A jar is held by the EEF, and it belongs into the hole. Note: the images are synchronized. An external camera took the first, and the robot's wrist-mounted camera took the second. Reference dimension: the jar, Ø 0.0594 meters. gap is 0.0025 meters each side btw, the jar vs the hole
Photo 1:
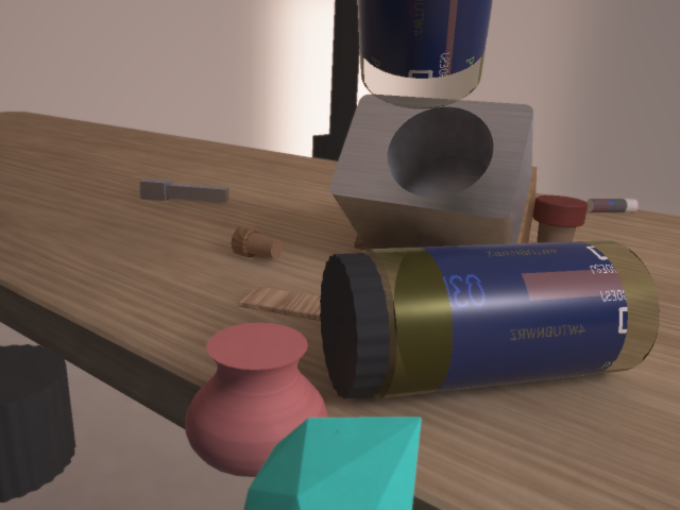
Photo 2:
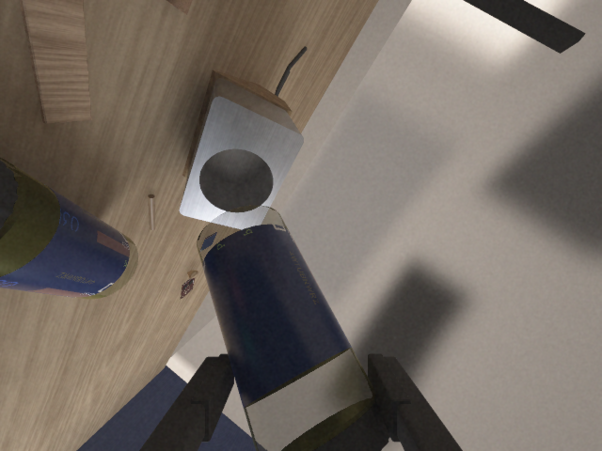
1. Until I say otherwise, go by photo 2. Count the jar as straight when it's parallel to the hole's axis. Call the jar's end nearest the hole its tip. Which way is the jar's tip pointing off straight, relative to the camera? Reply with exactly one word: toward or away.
toward

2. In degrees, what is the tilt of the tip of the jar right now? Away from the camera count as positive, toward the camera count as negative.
-14°

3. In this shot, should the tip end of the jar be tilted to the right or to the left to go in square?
It should be tilted to the right.

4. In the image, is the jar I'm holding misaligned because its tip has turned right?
No

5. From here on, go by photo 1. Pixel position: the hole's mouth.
(438, 150)

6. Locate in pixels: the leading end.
(420, 75)

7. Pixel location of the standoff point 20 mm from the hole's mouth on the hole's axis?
(434, 131)

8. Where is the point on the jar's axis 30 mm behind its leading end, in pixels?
(423, 17)

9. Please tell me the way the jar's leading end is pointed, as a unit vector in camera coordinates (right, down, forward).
[0.06, 0.63, 0.77]

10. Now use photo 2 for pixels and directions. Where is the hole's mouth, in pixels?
(237, 183)

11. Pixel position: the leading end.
(241, 233)

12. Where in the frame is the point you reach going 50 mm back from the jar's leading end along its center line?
(268, 298)

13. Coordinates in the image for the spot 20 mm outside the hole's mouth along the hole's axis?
(238, 195)

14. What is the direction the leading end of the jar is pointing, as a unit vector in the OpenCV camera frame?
[-0.44, -0.75, 0.49]

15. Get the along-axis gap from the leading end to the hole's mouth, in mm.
69.3 mm

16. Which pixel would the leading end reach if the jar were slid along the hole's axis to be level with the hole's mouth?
(237, 183)

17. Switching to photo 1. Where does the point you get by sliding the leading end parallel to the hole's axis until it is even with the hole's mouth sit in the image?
(438, 150)
